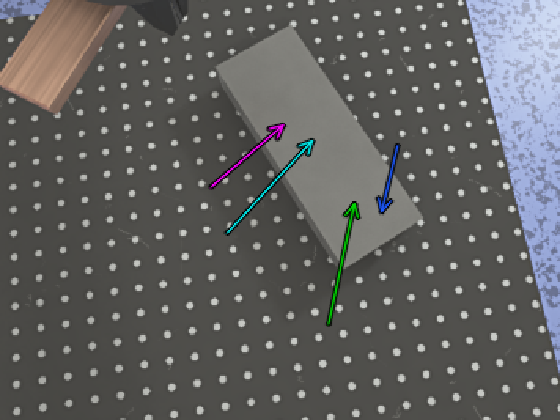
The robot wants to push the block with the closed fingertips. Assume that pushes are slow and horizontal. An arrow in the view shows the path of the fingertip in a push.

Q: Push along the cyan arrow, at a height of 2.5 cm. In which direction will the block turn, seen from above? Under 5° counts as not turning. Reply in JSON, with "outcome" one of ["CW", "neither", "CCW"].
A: {"outcome": "neither"}
